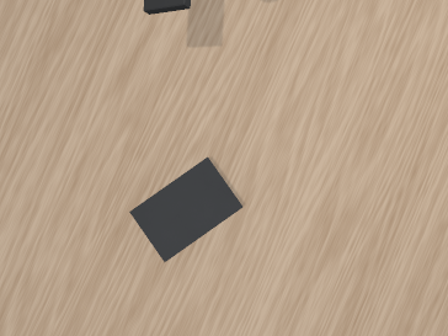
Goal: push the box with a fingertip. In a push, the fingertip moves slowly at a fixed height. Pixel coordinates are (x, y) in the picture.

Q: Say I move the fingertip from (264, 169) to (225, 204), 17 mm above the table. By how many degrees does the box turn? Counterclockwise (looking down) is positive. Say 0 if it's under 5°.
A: -15
